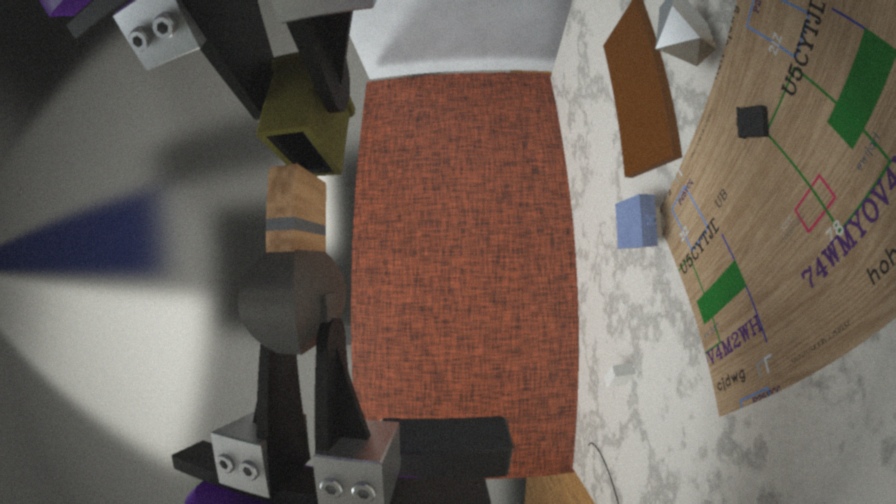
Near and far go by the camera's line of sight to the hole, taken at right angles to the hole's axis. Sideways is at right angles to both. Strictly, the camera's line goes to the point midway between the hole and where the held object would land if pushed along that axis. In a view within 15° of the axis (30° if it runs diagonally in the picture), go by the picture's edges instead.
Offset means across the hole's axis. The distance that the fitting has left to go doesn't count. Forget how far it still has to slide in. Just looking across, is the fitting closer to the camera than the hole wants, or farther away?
farther away
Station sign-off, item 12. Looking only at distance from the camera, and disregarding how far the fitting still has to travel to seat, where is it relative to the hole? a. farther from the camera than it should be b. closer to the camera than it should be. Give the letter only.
a
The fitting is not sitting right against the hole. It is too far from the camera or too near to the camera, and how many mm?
Too far from the camera, by 4.6 mm.
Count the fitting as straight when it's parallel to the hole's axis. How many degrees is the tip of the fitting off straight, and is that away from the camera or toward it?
7°, toward the camera
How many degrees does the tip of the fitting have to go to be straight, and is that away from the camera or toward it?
7°, away from the camera
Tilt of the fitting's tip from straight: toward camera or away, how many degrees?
Toward, 7°
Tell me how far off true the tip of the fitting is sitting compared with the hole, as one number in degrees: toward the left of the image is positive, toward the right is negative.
5°
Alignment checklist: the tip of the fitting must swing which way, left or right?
right
